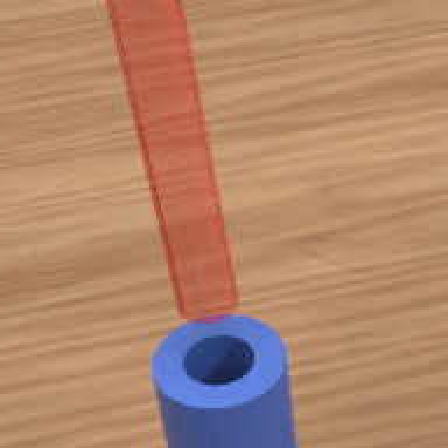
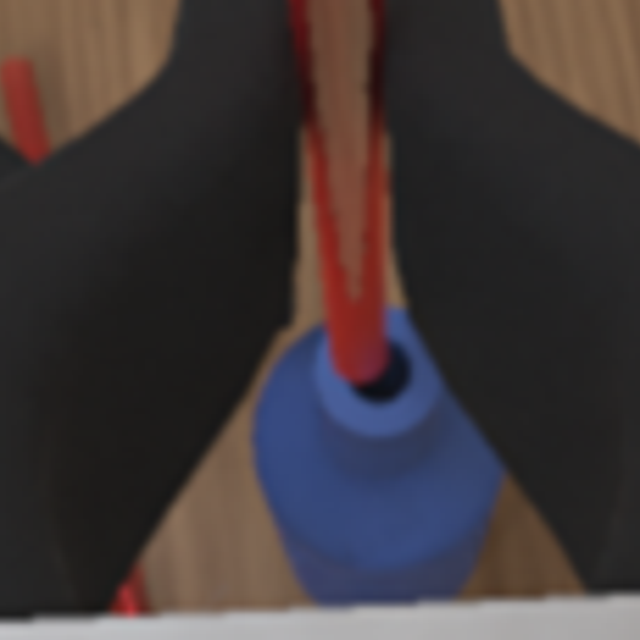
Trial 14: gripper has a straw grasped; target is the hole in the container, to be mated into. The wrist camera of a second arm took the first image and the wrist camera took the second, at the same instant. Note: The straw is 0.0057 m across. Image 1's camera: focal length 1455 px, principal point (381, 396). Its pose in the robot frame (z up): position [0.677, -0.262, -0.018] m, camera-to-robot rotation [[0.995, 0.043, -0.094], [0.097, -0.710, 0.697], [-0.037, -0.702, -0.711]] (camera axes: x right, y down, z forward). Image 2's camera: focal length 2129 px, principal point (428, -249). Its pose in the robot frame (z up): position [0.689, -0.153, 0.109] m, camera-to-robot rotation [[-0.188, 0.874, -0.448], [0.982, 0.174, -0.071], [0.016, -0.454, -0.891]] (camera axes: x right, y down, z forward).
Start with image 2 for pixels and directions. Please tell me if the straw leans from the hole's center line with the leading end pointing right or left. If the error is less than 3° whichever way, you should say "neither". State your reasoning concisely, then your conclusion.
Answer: Leading end at (358, 353)
50 mm back along its center line: (349, 204)
If it were straight, that would be at (349, 227)
The difference has a component of 0.4 px left
At about 12.74 px/mm, that's 0.4 / 12.74 = 0.0 mm
Its tail end leans asin(0.0 / 50) = 0° that way
Answer: neither

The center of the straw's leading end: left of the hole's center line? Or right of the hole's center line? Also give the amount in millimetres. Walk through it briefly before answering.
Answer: Leading end at (358, 353), hole at (379, 370)
Gap along the axis ≈ 9.1 mm
Pushed straight in, it lands at (359, 370)
Its miss has a component of 19.6 px left
Scale that way ≈ 9.71 px/mm
Offset = 19.6 / 9.71 = 2.0 mm
Answer: left, 2.0 mm

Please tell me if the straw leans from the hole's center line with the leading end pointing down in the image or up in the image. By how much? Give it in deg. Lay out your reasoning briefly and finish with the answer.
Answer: Leading end at (358, 353)
50 mm back along its center line: (349, 204)
If it were straight, that would be at (349, 227)
The difference has a component of 23.2 px up in the image
At about 12.51 px/mm, that's 23.2 / 12.51 = 1.9 mm
Its tail end leans asin(1.9 / 50) = 2° that way, so its leading end points down in the image
Answer: down, 2°
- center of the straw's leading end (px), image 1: (208, 303)
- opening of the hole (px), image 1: (218, 360)
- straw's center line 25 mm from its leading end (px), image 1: (158, 68)
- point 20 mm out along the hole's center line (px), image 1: (192, 194)
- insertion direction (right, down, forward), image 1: [0.04, 0.70, 0.71]
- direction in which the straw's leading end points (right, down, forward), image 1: [0.07, 0.70, 0.71]
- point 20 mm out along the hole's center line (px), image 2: (377, 330)
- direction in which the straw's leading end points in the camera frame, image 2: [-0.02, 0.49, 0.87]
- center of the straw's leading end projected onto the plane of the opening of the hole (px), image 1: (219, 374)
